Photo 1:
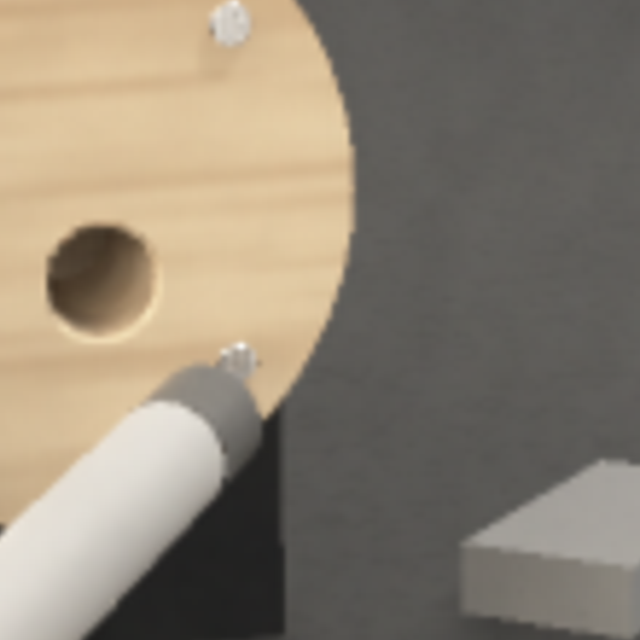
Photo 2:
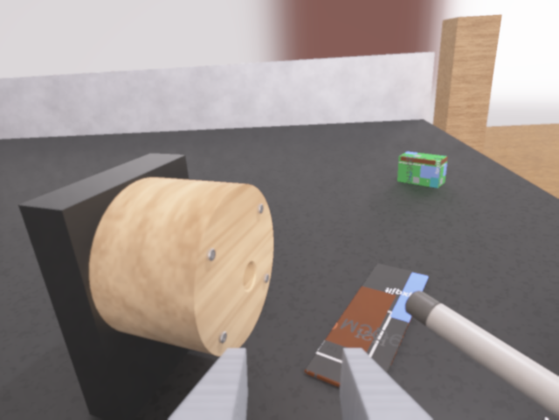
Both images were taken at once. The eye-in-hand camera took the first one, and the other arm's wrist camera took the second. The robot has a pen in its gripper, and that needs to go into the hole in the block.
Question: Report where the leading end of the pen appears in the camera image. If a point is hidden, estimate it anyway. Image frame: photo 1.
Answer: (211,415)
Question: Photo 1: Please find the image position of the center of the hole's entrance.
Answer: (102,283)
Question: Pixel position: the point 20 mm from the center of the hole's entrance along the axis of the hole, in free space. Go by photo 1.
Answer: (129,316)
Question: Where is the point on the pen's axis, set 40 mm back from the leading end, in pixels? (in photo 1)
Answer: (39,589)
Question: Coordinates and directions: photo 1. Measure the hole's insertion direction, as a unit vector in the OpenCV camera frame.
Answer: [-0.12, -0.41, 0.90]
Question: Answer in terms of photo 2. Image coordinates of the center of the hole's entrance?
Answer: (250,276)
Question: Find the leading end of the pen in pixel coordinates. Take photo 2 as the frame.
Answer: (411,300)
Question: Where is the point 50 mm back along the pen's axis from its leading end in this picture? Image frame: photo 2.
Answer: (539,384)
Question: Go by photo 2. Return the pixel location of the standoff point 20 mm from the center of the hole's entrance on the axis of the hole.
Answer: (288,282)
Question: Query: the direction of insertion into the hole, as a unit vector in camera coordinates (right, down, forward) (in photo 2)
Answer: [-0.93, -0.09, 0.35]
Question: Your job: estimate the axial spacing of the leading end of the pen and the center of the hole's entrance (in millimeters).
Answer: 75.8 mm
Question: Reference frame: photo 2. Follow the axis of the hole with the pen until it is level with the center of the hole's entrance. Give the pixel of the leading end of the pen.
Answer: (248,274)
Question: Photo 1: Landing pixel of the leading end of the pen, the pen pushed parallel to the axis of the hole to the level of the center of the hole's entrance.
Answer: (91,266)
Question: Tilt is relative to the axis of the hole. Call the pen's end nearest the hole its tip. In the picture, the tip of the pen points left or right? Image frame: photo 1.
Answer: right
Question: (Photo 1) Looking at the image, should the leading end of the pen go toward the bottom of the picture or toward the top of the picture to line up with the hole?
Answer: down
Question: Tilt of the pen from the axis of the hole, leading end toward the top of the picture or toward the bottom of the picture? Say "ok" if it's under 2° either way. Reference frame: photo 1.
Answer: up
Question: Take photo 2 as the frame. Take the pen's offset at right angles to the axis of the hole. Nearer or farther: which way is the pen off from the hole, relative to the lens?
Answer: Nearer
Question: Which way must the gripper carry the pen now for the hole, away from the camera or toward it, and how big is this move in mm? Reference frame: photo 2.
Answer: Away from the camera, 2.3 mm.
